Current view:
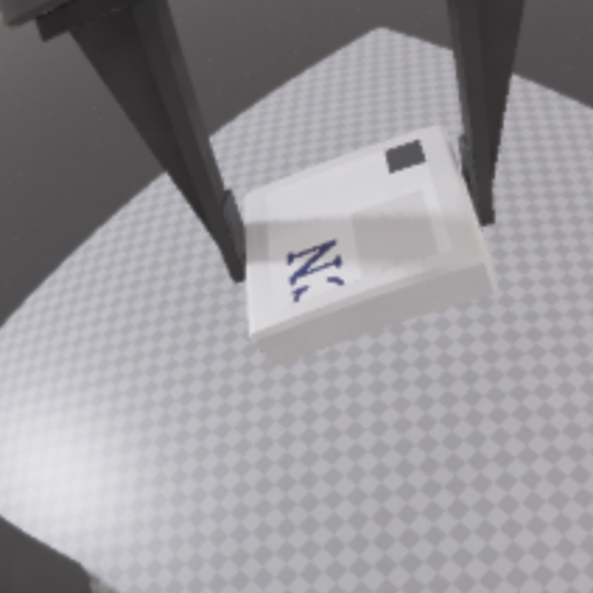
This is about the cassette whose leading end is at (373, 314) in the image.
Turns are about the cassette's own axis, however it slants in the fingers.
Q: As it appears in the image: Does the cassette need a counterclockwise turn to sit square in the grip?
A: No
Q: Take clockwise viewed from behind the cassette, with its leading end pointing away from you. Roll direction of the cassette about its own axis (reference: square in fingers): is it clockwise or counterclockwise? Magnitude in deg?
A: 9 deg clockwise
